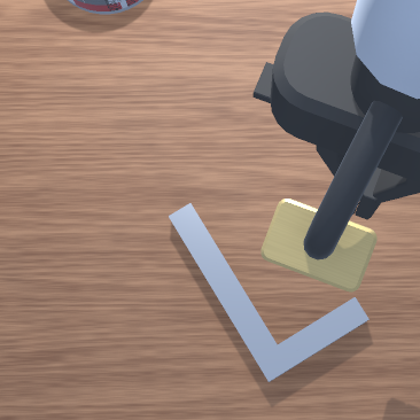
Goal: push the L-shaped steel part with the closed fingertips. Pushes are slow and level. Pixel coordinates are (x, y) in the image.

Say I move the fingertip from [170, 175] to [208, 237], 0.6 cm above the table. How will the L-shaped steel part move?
It slides along with almost no turn.
